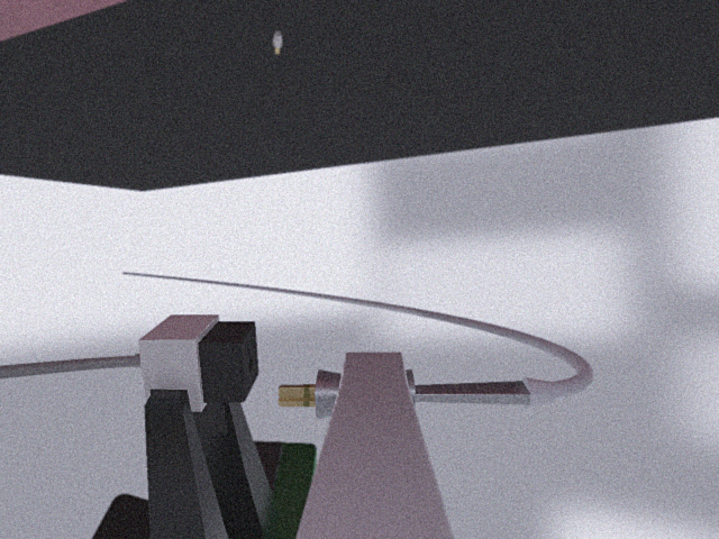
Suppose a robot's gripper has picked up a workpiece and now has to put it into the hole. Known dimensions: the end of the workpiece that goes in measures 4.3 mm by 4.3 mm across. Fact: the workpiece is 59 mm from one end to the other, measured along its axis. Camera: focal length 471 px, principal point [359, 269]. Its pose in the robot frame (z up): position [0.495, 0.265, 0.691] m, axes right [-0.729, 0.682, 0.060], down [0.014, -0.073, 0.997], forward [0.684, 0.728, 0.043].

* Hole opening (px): [250, 359]
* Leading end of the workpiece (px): [279, 394]
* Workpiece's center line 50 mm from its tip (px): [489, 393]
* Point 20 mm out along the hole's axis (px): [328, 359]
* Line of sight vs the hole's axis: 76 degrees
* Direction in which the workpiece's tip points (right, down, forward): [-1.00, 0.01, 0.02]
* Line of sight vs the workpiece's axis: 79 degrees
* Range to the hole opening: 12.7 cm
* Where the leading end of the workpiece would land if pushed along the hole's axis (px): [241, 394]
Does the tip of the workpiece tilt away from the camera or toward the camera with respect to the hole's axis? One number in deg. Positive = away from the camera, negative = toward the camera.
0
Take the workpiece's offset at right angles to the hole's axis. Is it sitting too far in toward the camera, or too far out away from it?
Too far in toward the camera
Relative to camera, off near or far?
Near
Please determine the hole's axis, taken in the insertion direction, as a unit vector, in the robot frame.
[0.74, -0.67, -0.05]
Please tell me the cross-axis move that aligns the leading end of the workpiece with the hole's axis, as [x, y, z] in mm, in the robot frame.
[5.9, 7.0, -6.1]
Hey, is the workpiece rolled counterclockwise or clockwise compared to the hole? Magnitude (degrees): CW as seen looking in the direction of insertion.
Can't tell exactly from this view: somewhere between 20 degrees clockwise and 9 degrees counterclockwise. A closer look or another angle would help.
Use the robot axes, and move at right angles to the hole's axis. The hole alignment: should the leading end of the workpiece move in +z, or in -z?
-z
